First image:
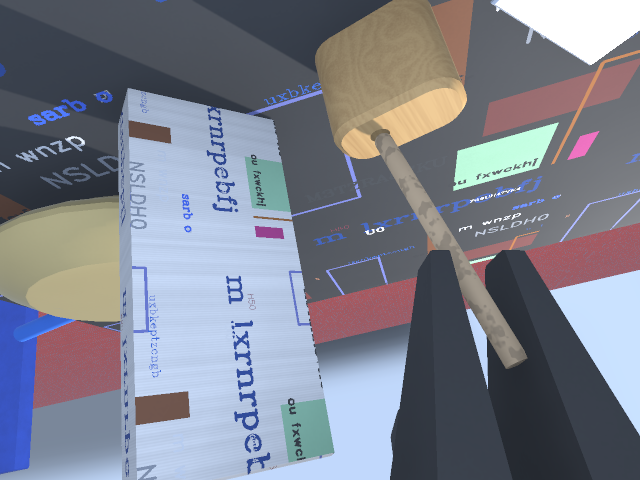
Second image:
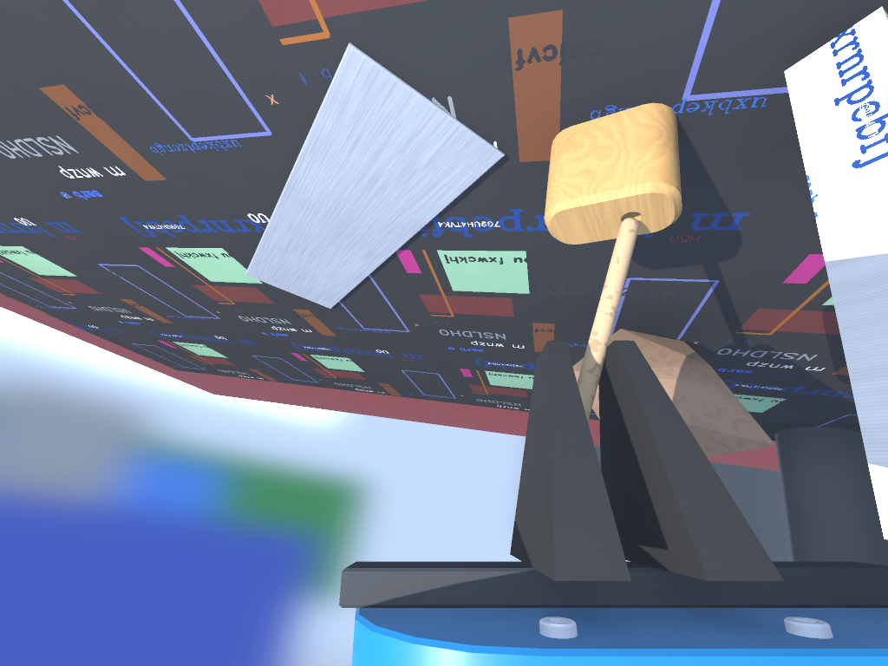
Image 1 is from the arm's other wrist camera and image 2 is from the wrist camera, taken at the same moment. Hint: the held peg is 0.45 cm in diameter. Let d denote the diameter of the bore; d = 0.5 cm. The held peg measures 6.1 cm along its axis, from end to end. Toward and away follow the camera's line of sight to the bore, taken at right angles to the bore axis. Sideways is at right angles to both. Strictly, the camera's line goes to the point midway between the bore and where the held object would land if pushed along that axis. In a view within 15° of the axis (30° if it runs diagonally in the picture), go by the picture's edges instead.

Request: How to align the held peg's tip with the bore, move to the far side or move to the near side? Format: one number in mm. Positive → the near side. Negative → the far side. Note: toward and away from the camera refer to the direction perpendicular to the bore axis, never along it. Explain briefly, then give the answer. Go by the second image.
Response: The second image: tip at (631, 219), bore at (631, 218)
The first image: tip at (380, 136), bore at (380, 135)
Let g be the gap along the axis, d the offset away from the second image's camera, and s the offset to the right in the second image
s ≈ 0.0 mm
In the second image it looks 0.2 mm out along the axis: 0.77 g + 0.63 d = 0.2
In the first image it looks 0.2 mm out along the axis: 0.83 g - 0.56 d + 0.05 s = 0.2
Solving: g = 0.2 mm, d = 0.0 mm
Answer: 0.0

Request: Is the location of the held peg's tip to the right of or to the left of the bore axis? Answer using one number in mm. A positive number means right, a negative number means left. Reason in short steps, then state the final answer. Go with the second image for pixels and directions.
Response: Tip at (631, 219), bore at (631, 218)
Gap along the axis ≈ 0.2 mm
Pushed straight in, it lands at (631, 218)
Its miss has a component of 0.0 px left
Scale that way ≈ 4.32 px/mm
Offset = 0.0 / 4.32 = 0.0 mm
Answer: 0.0

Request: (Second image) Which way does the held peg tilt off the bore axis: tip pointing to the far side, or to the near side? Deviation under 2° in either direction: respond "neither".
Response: near side

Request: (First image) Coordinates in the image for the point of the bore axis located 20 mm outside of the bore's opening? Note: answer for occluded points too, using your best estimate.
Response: (400, 204)

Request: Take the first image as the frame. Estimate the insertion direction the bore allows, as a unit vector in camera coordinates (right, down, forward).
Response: [-0.18, -0.90, 0.39]

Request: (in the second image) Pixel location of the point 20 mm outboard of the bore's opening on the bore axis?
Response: (631, 285)

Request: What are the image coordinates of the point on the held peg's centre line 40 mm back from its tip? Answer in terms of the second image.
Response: (592, 363)

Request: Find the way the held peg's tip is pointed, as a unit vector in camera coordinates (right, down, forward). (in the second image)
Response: [0.34, -0.91, 0.24]

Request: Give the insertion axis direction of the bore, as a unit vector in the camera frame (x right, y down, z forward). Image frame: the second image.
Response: [0.18, -0.91, 0.38]

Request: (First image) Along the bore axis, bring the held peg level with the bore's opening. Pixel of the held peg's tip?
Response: (380, 135)
